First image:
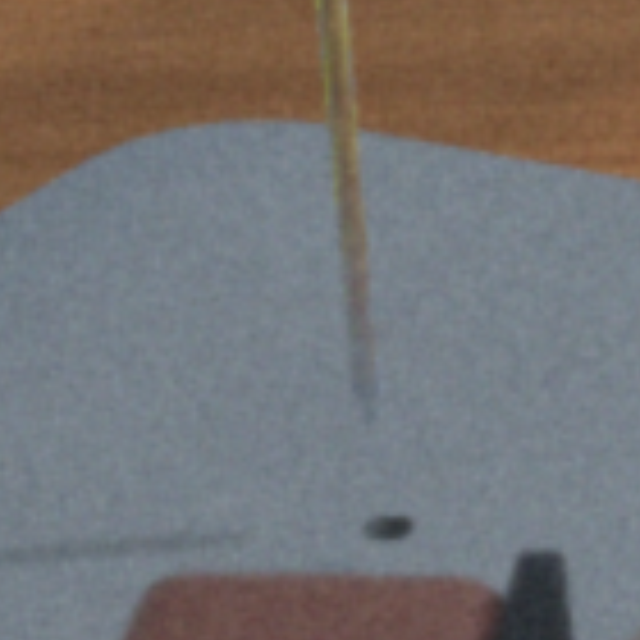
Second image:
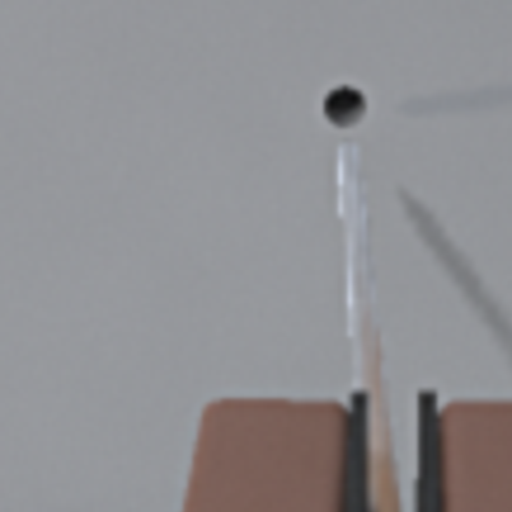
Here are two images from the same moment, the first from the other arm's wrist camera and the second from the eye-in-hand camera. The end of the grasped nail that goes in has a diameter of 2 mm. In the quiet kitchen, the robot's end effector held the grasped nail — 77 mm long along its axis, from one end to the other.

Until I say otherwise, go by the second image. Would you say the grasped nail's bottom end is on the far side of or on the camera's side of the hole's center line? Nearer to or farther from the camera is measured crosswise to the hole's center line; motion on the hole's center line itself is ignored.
far side
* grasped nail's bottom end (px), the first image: (370, 431)
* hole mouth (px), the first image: (387, 527)
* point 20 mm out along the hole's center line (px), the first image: (365, 272)
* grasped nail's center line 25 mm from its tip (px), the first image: (340, 99)
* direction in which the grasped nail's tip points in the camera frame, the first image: [0.01, 0.86, 0.51]
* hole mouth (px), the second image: (344, 107)
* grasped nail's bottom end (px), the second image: (347, 142)
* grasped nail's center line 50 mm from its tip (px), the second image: (374, 421)
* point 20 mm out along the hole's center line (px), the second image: (351, 184)
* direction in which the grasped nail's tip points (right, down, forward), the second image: [0.01, -0.51, 0.86]
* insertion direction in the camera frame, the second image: [0.02, -0.51, 0.86]
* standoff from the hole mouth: 8 mm
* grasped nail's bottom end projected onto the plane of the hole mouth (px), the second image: (345, 114)
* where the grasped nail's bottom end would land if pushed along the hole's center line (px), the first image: (379, 526)
